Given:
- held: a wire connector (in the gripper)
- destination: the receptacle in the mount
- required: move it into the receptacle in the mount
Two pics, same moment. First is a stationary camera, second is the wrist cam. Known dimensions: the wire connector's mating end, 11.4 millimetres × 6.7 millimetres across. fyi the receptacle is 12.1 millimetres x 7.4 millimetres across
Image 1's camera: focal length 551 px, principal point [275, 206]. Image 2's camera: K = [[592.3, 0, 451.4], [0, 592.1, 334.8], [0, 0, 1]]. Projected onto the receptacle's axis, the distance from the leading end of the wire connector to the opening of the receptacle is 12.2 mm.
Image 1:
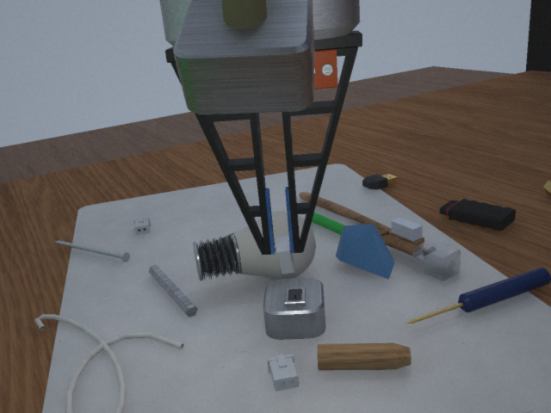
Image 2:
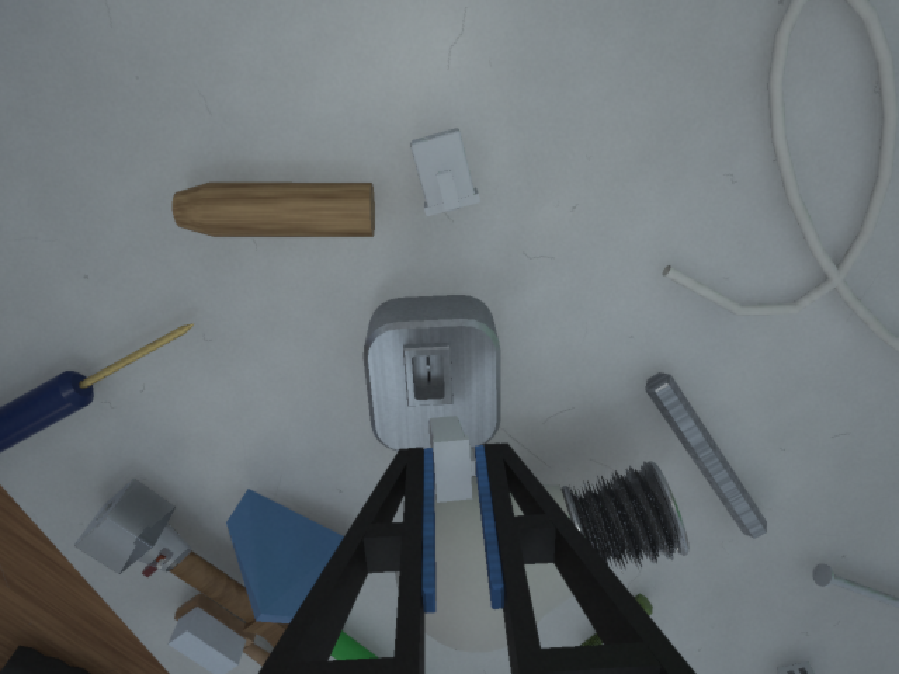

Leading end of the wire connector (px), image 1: [288, 266]
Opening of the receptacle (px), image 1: [295, 294]
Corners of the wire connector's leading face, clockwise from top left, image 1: [282, 260], [294, 259], [294, 273], [282, 274]
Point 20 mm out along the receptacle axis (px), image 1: [292, 261]
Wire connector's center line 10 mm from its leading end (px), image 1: [285, 253]
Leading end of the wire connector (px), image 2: [444, 440]
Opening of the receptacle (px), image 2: [428, 377]
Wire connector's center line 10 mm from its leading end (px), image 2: [449, 458]
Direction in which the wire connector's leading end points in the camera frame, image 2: [-0.11, -0.21, 0.97]
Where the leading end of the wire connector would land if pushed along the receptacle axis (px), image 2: [443, 411]
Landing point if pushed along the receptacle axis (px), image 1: [289, 286]
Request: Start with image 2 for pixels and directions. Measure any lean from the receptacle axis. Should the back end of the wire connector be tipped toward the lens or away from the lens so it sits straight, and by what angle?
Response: Away from the lens, 13°
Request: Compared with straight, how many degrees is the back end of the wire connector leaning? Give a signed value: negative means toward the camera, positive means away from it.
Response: -13°
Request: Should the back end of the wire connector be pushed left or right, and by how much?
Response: Left, 5°
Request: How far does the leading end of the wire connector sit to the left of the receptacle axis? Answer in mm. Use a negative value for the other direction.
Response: -3.4
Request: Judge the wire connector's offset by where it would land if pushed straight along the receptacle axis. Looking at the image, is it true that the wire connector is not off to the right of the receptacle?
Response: No
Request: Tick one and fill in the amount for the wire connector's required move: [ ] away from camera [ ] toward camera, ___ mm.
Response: Toward camera, 9.4 mm
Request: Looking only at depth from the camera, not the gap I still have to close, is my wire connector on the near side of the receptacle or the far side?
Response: It's on the far side.
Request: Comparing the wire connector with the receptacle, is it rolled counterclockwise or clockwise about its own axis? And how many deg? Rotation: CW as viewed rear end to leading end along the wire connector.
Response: 0°
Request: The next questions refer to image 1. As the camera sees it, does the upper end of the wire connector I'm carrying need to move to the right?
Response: Yes
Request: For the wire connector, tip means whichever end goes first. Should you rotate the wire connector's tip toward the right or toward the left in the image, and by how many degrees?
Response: Toward the left, 6°
